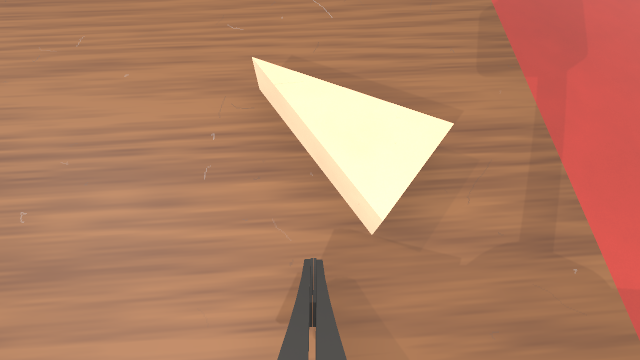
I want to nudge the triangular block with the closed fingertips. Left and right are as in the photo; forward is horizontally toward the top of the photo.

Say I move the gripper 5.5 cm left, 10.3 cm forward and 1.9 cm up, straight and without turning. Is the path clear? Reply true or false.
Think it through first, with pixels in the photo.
Path of the gripper's tip: [313, 270] to [213, 69]
Height above the table: 1.2 cm to 3.2 cm
Nothing is in the way.
Answer: true

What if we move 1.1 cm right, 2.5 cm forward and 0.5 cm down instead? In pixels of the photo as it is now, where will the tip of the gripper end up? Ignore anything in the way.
[334, 221]

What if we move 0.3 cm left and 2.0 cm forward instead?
[306, 227]
